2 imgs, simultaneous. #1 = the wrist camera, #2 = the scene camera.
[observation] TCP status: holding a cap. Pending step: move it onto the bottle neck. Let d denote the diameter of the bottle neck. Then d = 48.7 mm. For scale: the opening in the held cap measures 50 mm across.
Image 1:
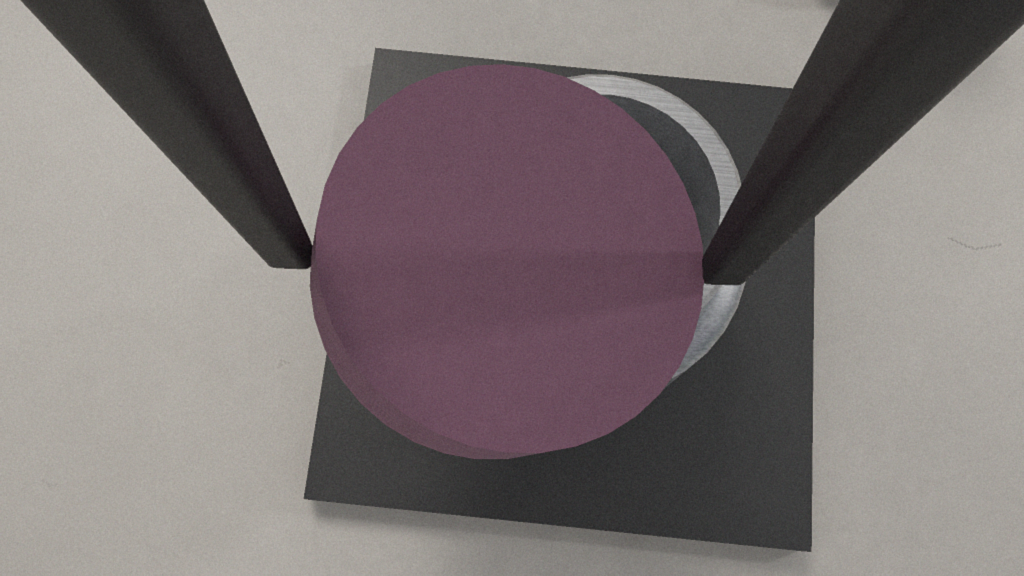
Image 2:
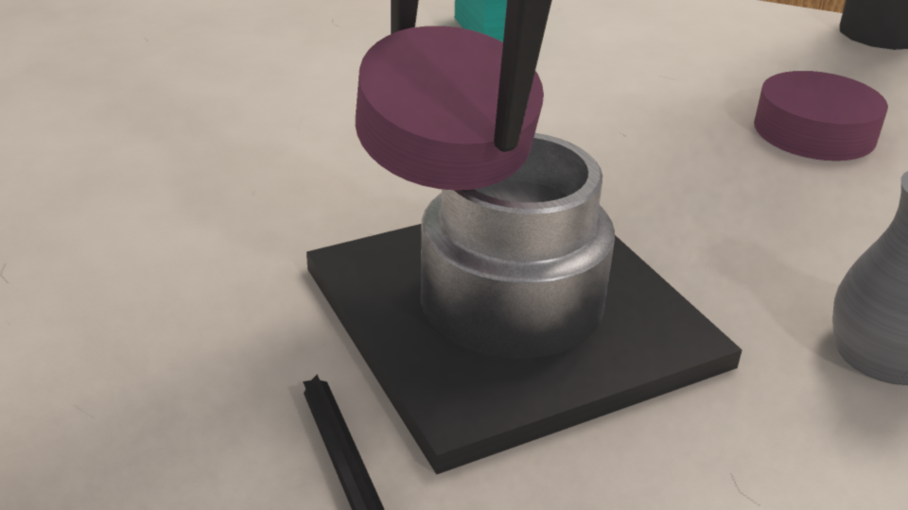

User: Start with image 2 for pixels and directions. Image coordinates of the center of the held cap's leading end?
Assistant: [444, 128]

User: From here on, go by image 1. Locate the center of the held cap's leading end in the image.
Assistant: [489, 280]

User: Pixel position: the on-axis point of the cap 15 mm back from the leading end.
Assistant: [515, 254]

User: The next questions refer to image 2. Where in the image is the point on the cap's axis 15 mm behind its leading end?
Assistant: [450, 89]

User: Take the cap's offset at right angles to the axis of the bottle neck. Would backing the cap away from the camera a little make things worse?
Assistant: Yes

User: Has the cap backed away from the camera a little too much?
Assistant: Yes

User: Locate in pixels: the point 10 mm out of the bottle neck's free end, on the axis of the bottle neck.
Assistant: [524, 138]

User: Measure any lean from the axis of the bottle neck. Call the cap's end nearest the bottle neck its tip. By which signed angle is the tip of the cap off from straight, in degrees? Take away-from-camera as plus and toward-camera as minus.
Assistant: +12°

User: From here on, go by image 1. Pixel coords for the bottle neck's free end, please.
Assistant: [602, 201]

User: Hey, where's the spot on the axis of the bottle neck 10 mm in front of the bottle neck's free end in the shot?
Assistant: [609, 178]

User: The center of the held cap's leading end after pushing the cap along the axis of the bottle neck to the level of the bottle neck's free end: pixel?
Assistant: [490, 295]

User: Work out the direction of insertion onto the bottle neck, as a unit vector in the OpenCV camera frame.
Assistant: [-0.01, 0.26, 0.96]

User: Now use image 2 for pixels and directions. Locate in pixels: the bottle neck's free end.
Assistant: [522, 167]

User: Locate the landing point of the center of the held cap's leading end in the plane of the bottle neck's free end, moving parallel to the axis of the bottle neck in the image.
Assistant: [443, 154]

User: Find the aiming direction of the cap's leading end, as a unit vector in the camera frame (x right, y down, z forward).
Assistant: [-0.14, 0.66, 0.74]

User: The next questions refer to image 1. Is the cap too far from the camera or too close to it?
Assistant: Too close to the camera, by 20 mm.
